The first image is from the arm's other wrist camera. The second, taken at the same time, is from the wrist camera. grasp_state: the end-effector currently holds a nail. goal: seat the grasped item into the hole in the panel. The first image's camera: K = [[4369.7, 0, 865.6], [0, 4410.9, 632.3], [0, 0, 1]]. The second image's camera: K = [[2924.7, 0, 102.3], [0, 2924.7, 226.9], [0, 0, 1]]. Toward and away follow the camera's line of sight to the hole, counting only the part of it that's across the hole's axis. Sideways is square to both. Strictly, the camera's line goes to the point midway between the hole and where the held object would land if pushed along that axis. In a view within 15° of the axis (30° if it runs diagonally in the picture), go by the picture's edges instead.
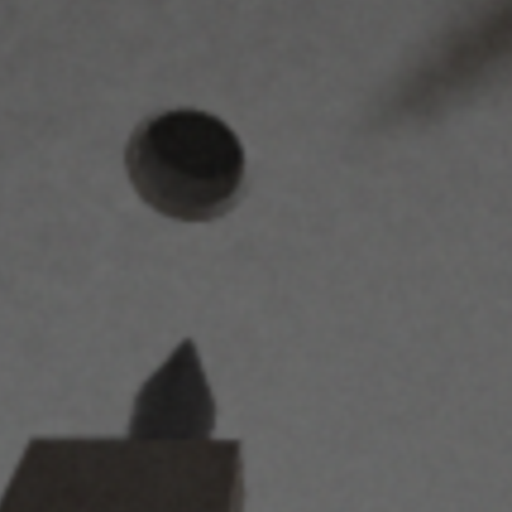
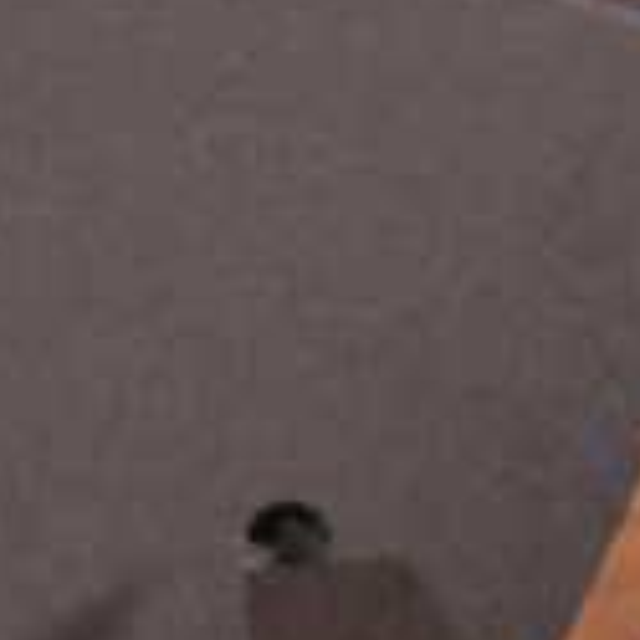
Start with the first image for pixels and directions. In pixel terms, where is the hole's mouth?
(189, 163)

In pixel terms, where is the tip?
(188, 343)

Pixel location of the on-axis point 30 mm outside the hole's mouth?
(79, 494)

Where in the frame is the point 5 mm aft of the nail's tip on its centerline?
(176, 404)

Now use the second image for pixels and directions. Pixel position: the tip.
(290, 522)

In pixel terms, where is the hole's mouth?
(285, 541)

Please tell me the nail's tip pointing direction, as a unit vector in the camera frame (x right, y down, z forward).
[-0.06, -0.33, 0.94]

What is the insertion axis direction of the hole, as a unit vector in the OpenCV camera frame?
[-0.09, -0.39, 0.92]

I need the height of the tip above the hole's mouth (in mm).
7

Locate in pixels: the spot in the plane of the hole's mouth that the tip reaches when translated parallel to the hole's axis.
(272, 466)

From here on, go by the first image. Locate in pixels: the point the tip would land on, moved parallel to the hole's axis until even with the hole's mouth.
(211, 270)

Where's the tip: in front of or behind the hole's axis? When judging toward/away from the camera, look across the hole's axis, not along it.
behind

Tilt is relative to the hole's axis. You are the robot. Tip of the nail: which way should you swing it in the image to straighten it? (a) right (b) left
a

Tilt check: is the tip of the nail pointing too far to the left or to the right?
left

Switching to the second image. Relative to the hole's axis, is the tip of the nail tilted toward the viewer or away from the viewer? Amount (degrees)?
4° away

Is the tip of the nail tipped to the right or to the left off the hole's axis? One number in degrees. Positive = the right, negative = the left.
1
